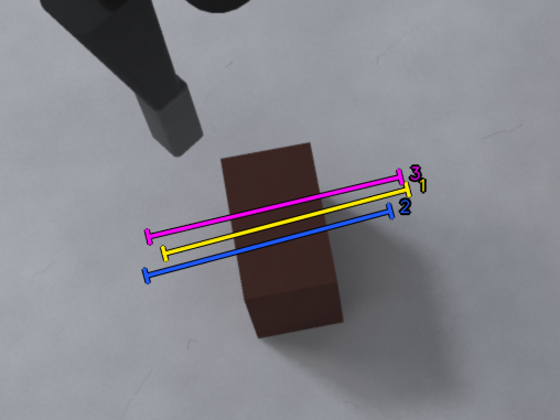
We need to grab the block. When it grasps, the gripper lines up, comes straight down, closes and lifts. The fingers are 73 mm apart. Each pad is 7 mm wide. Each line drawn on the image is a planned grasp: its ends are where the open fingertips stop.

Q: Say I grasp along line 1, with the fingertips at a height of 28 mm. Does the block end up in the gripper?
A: Yes
